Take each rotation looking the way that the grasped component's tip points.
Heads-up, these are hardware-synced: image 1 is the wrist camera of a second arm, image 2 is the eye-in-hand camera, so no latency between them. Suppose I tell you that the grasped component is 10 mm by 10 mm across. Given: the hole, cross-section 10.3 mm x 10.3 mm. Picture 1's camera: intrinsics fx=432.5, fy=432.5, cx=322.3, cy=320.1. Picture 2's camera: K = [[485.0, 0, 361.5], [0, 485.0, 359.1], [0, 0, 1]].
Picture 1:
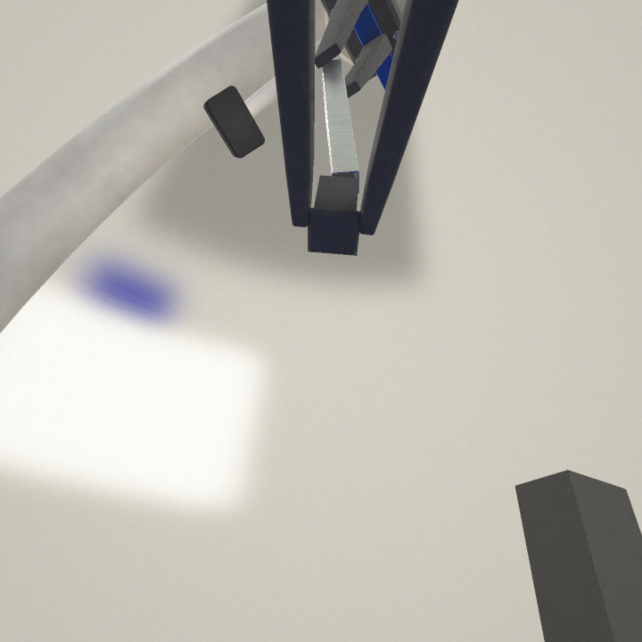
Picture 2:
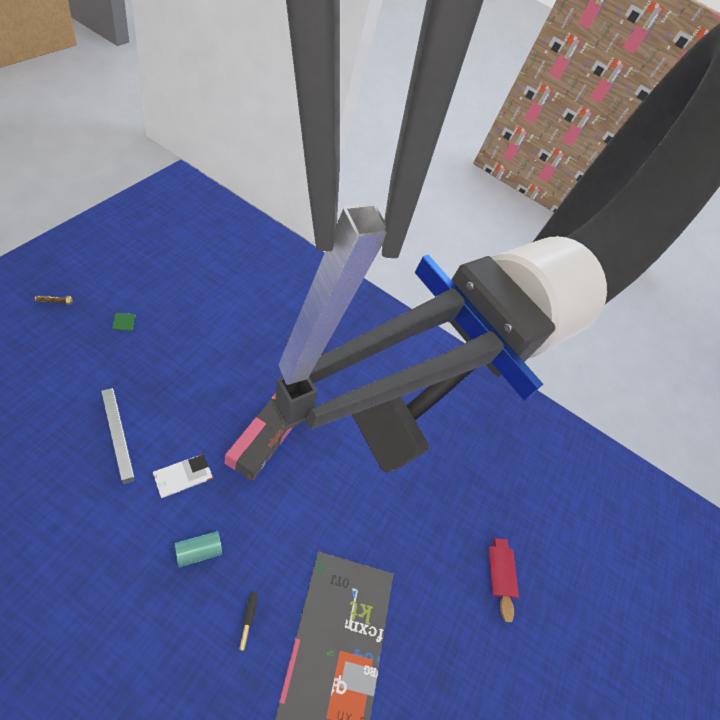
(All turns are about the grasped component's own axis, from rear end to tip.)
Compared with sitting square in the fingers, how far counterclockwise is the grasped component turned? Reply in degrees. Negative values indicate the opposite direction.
30

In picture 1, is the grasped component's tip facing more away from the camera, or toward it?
Toward

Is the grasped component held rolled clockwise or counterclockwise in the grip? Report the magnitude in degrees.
Counterclockwise, 30°
